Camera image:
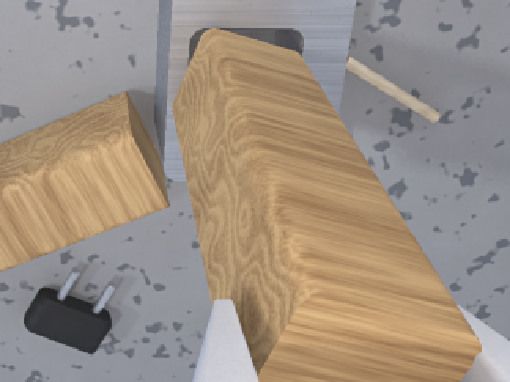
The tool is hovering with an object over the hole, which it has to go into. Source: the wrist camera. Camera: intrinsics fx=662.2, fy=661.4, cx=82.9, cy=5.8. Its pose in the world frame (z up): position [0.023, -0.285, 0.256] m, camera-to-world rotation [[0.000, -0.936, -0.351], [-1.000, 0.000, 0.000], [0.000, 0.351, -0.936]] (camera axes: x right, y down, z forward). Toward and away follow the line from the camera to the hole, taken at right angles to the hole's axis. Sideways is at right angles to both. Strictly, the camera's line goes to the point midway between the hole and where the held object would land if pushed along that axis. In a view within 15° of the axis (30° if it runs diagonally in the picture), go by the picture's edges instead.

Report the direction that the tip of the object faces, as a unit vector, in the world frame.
[0.04, -0.01, -1.00]

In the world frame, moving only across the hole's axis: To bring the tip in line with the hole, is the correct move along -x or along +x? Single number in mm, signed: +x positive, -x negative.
1.8

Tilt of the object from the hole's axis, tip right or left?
Right

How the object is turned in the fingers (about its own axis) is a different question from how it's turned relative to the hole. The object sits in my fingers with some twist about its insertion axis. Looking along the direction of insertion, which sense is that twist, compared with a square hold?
Clockwise

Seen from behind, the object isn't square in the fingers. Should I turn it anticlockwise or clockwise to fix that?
anticlockwise

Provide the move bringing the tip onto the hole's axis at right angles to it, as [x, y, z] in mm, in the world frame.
[1.8, -2.6, 0.0]

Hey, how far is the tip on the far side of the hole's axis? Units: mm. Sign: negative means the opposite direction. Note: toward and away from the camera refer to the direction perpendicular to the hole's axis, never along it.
0.4

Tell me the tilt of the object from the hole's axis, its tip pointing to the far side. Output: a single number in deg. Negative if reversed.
-2

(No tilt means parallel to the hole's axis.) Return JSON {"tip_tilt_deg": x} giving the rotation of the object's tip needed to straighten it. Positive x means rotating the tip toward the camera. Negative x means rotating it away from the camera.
{"tip_tilt_deg": -2}

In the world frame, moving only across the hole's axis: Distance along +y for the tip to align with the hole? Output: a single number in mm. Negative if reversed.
-2.6

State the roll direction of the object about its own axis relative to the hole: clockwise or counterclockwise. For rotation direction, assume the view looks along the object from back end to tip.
Clockwise

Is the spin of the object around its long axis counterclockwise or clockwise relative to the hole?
Clockwise

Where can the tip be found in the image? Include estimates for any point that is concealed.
x=236, y=85

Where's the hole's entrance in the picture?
x=243, y=79

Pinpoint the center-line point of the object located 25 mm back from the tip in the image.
x=251, y=123

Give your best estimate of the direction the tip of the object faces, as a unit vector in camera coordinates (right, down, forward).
[0.01, -0.39, 0.92]

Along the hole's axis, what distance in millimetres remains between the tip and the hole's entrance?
1.1 mm

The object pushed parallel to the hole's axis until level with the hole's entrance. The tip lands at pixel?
x=235, y=84
